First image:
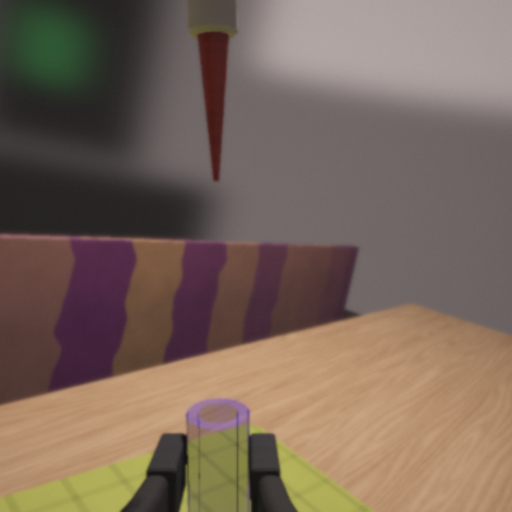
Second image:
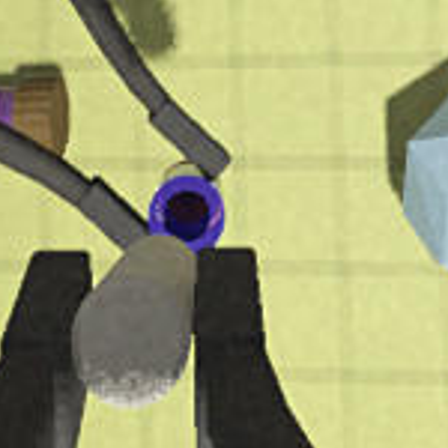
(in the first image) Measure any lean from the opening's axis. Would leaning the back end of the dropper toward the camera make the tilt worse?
Yes
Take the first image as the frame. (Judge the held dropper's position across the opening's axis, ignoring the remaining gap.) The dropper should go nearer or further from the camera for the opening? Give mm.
Further, 1.9 mm.
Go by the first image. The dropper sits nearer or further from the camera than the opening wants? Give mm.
Nearer, 1.9 mm.
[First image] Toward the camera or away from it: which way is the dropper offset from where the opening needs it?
Toward
